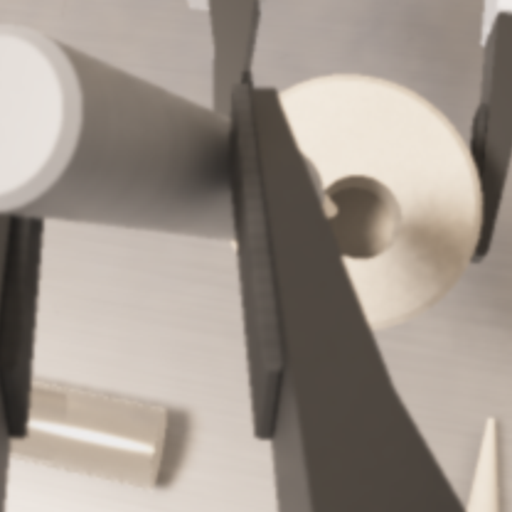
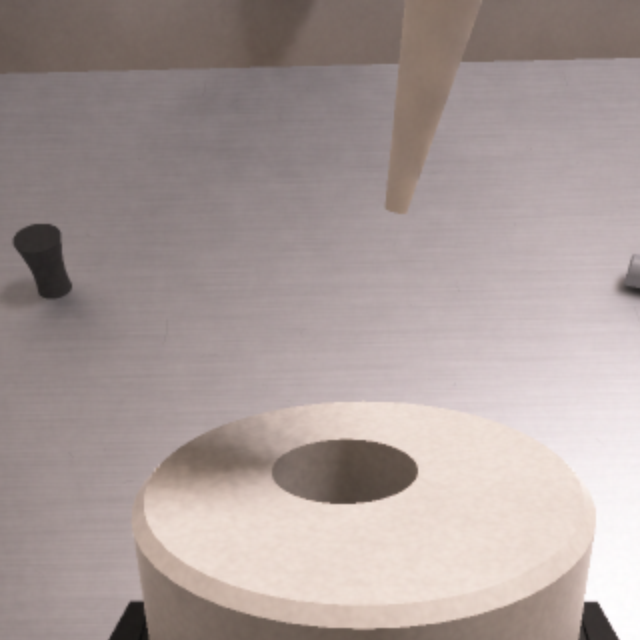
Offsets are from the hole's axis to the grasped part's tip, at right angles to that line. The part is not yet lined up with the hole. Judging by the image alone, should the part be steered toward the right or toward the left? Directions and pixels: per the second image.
Toward the left
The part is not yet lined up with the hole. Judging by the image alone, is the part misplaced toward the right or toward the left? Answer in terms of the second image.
Toward the right
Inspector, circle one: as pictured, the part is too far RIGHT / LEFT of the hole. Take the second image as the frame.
Right
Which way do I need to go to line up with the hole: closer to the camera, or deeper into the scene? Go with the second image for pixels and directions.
Closer to the camera.
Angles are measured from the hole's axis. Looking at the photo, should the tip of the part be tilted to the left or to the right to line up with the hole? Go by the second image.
To the right.
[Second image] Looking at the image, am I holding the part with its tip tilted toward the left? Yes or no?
Yes
